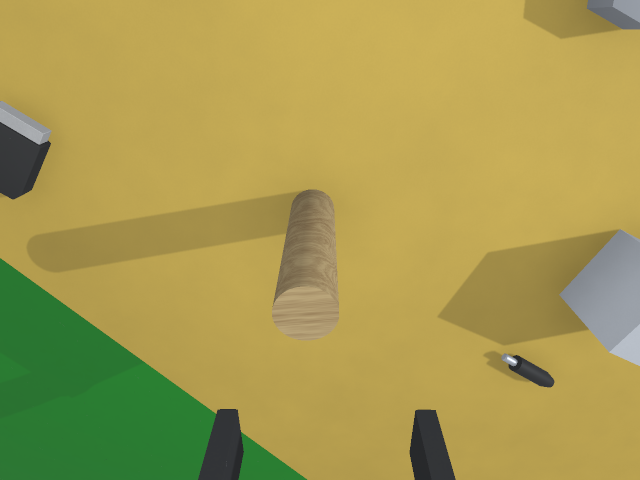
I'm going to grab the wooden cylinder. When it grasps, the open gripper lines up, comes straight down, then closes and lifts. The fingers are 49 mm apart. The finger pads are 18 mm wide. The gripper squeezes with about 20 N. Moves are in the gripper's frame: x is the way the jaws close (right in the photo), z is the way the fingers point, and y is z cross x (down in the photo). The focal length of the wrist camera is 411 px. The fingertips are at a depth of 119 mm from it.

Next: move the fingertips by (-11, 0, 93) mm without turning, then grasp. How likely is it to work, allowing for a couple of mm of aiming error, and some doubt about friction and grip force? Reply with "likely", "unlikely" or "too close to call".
likely

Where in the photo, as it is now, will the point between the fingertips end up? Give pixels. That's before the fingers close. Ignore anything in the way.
(304, 262)

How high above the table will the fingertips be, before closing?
55 mm

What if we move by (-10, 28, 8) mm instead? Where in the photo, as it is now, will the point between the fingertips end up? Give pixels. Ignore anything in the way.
(296, 464)

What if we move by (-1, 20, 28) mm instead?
(322, 398)

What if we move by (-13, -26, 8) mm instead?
(278, 338)
